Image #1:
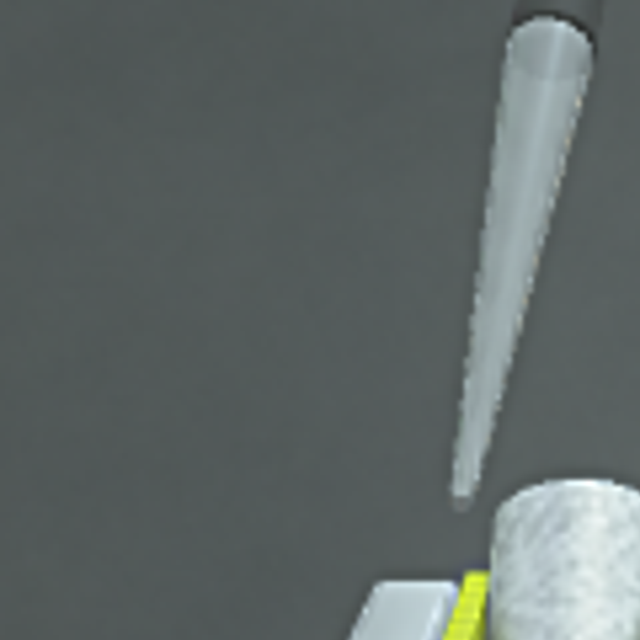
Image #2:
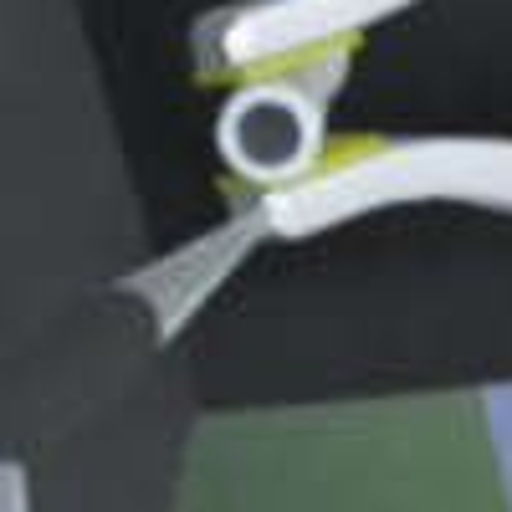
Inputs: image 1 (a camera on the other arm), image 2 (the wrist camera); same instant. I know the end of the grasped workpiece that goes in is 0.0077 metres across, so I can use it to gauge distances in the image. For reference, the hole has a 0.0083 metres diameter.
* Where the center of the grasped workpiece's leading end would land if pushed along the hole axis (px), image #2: x=272, y=207
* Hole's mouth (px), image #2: x=268, y=134
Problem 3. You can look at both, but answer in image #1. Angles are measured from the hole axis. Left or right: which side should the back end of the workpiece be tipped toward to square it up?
Left
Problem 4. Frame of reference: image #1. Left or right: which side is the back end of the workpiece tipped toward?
Right
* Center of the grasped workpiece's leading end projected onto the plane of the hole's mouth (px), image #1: x=457, y=529
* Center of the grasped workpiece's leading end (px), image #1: x=460, y=503
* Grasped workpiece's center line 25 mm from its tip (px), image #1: x=510, y=253
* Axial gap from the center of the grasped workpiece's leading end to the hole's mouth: 1.9 mm
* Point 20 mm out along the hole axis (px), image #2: x=258, y=168
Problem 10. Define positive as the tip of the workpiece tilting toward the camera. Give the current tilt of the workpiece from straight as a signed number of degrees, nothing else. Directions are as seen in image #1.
13
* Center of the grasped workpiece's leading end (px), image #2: x=271, y=211
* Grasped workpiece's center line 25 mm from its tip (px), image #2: x=206, y=261
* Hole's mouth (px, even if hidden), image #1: x=583, y=520
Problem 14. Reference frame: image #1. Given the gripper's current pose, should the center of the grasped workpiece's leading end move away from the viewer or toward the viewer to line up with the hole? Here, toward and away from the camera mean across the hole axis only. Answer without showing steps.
Toward
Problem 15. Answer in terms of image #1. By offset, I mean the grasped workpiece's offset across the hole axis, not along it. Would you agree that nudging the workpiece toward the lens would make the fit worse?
No
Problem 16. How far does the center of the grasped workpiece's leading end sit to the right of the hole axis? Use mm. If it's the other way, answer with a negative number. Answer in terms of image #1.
-8.6
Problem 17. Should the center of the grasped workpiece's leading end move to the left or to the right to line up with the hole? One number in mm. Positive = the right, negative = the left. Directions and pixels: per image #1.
8.6
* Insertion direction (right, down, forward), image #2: [0.19, -0.05, 0.98]
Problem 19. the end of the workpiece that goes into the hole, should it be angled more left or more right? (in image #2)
left
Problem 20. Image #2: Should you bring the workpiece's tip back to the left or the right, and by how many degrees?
The left, 13°
